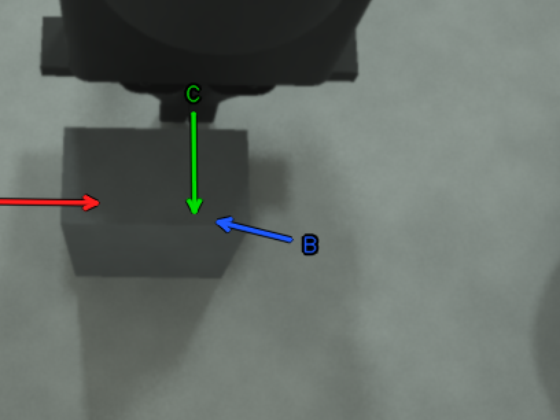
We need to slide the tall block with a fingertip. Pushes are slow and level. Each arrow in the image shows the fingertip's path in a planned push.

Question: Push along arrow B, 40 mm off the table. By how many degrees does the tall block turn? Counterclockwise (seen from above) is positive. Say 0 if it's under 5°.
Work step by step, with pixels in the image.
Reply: The push goes from (290, 239) to (218, 222).
In the image, it goes mostly left.
The center of mass is at (151, 211). Projected to the push's height, it's at (152, 206).
The push's line passes through the center of mass.
Pushing left, through the center of mass, slides it with almost no turn.
Answer: 0
